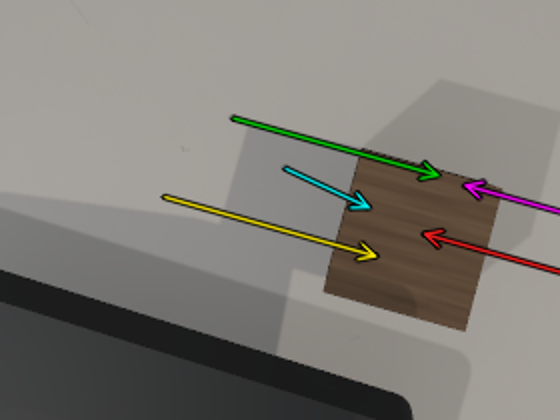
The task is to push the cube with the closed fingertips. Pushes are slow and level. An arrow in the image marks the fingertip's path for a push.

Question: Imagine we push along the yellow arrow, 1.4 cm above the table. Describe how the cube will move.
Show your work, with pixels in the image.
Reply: The push goes from (164, 196) to (375, 255).
In the image, it goes mostly right.
The center of mass is at (408, 231).
The push's line passes below the center of mass.
Pushing right, below the center of mass, turns it counterclockwise.
Answer: It slides, and turns counterclockwise by about 25° (seen from above).
